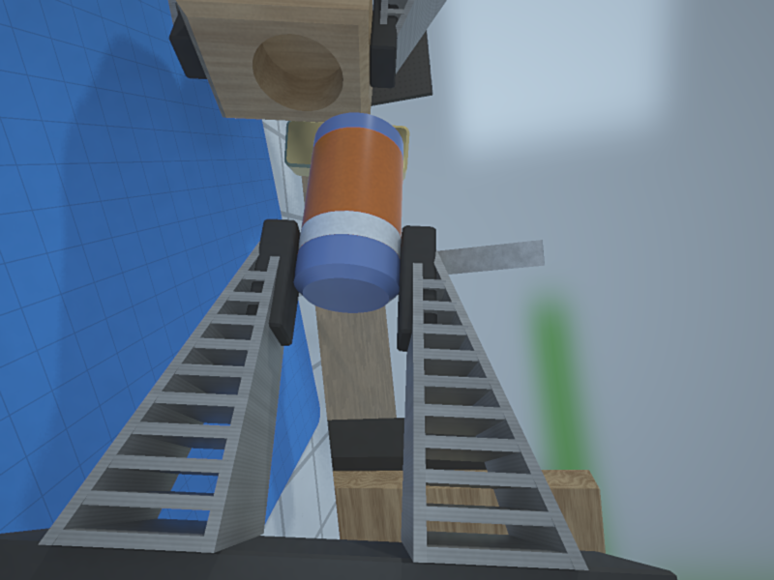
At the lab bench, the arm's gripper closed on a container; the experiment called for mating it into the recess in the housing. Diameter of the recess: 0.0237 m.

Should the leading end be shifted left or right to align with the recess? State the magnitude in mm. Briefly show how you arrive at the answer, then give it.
Leading end at (359, 141), recess at (298, 76)
Gap along the axis ≈ 20.7 mm
Pushed straight in, it lands at (364, 81)
Its miss has a component of 66.7 px right
Scale that way ≈ 3.85 px/mm
Offset = 66.7 / 3.85 = 17.3 mm
=> Left, 17.3 mm

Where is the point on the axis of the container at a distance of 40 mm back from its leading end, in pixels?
(346, 289)

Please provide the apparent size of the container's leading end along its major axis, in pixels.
72 px

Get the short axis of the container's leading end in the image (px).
51 px

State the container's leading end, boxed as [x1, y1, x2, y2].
[323, 113, 395, 165]

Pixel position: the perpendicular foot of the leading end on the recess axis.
(287, 135)
